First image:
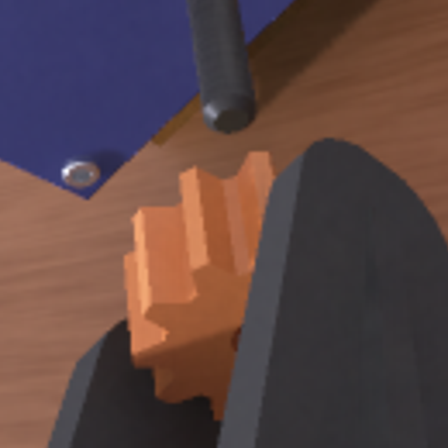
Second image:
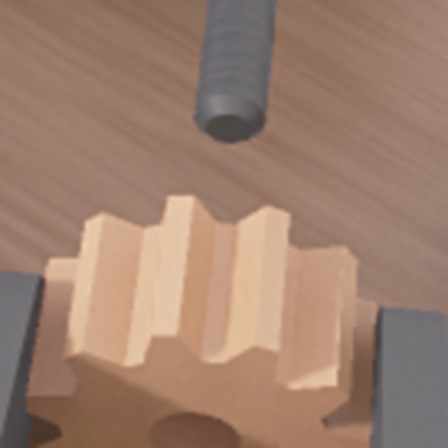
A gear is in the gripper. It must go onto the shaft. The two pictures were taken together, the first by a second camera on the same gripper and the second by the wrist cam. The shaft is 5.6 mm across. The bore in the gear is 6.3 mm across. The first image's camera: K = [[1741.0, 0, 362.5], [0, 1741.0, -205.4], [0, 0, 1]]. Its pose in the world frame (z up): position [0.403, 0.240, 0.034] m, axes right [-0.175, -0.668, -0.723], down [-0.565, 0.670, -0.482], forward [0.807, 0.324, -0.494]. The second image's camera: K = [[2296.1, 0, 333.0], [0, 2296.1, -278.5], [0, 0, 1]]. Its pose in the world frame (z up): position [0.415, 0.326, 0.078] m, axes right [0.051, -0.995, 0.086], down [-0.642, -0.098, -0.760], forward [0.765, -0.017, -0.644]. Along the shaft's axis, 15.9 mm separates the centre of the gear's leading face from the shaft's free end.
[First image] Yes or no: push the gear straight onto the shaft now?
Yes. It's lined up and straight, so guide it straight on.
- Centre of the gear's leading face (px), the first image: [250, 241]
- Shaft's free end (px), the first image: [231, 121]
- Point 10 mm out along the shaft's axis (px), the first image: [243, 194]
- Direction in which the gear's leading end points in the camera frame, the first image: [-0.17, -0.56, 0.81]
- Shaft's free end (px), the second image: [228, 128]
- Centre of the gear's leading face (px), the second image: [209, 301]
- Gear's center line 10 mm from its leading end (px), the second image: [196, 423]
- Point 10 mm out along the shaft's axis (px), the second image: [217, 234]
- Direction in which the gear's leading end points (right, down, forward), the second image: [0.05, -0.64, 0.77]
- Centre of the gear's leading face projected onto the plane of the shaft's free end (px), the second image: [228, 128]
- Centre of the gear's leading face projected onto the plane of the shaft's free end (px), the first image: [231, 121]
